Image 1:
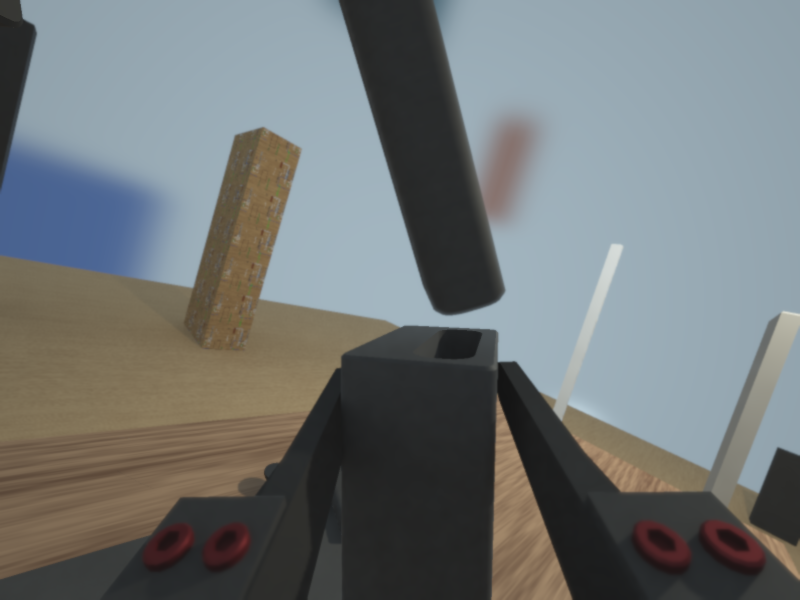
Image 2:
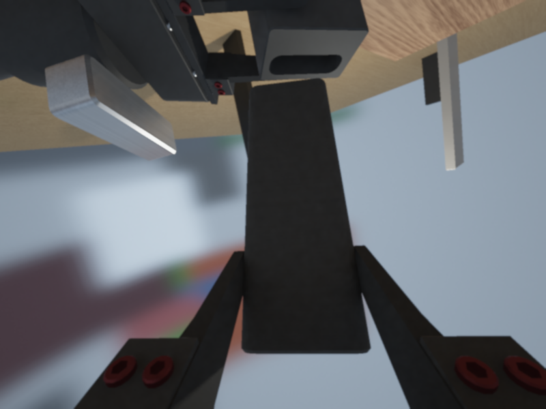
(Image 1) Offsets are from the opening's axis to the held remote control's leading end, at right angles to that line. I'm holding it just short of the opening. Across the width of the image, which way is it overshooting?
To the right.

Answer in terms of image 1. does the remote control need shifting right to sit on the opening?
no

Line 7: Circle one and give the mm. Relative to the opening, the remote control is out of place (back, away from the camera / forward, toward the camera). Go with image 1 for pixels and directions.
Forward, toward the camera, 15.5 mm

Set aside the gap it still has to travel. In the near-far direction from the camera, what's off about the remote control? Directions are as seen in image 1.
It's too near the camera.

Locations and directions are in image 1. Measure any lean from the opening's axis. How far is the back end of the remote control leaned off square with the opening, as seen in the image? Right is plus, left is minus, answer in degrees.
-16°

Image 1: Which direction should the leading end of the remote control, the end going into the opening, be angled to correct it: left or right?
left

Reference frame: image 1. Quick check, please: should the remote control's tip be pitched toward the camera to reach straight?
Yes

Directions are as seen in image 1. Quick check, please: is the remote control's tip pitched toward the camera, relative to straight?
No

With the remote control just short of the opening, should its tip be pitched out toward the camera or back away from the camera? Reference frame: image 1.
Out toward the camera
